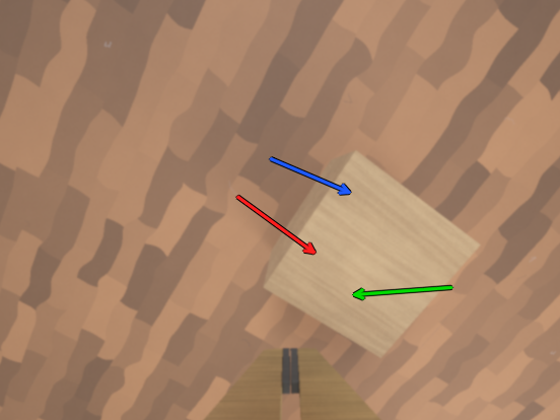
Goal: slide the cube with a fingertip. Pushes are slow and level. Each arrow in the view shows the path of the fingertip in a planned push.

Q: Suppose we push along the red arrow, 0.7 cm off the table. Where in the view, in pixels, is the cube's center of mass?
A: [353, 248]

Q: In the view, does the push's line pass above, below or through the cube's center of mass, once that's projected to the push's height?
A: Below it

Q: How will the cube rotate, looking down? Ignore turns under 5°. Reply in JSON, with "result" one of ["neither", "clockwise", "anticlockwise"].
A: {"result": "anticlockwise"}
